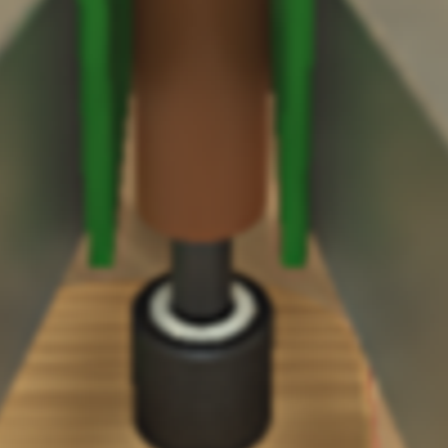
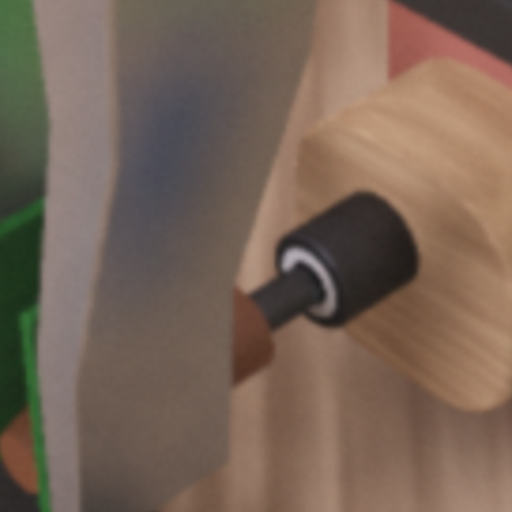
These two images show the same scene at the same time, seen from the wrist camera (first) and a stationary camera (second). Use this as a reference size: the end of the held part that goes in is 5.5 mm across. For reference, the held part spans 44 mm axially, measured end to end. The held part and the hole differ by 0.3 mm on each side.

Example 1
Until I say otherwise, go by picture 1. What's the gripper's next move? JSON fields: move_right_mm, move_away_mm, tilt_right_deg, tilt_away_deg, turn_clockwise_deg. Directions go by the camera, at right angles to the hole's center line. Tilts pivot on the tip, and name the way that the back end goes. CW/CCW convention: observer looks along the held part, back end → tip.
{"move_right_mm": 0.1, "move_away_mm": 0.2, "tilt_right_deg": 0, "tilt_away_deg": 0, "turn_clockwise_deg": 0}
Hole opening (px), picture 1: (202, 306)
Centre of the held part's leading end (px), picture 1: (201, 306)
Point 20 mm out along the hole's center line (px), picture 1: (201, 112)
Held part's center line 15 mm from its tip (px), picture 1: (201, 162)
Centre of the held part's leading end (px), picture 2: (309, 282)
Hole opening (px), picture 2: (309, 282)
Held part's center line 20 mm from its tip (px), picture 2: (183, 361)
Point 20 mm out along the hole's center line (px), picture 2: (184, 361)
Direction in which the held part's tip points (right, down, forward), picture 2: [0.76, -0.45, 0.46]
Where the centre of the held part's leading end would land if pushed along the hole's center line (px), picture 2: (310, 282)
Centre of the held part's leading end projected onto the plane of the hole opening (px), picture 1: (201, 307)
